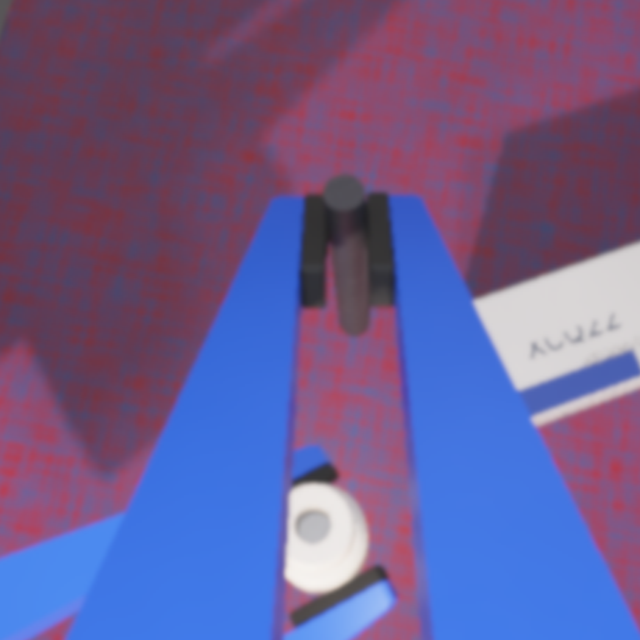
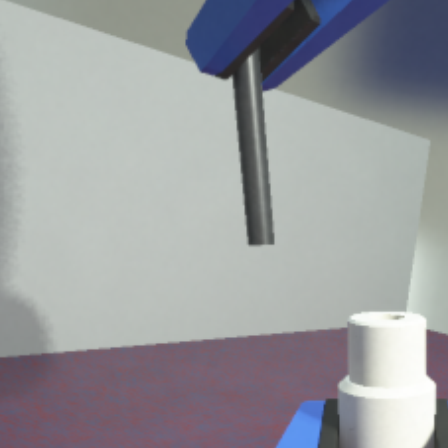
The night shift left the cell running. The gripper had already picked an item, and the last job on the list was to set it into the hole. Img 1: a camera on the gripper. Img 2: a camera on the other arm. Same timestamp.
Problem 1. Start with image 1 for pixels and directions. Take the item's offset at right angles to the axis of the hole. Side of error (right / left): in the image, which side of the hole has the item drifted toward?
Right
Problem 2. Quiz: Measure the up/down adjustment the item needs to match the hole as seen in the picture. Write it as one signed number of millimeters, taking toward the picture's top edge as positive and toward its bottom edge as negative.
-24 mm
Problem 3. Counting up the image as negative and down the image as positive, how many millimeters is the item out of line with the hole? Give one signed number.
-24 mm
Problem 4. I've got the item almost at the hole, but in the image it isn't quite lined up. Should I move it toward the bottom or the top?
bottom
